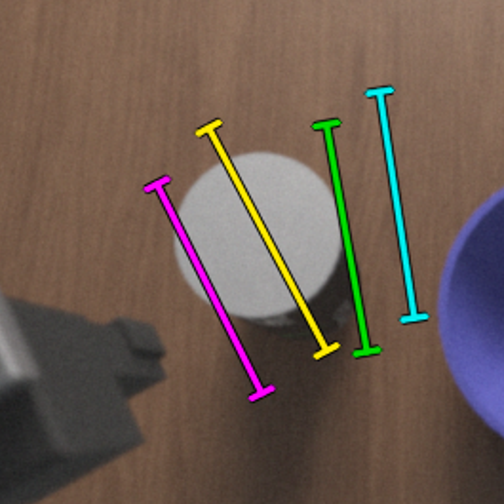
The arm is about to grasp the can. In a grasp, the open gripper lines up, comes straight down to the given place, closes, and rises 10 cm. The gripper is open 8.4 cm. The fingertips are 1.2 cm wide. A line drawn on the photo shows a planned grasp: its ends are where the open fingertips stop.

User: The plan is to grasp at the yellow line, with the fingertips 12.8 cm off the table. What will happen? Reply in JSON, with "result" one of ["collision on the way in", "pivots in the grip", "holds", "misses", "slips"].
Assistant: {"result": "holds"}
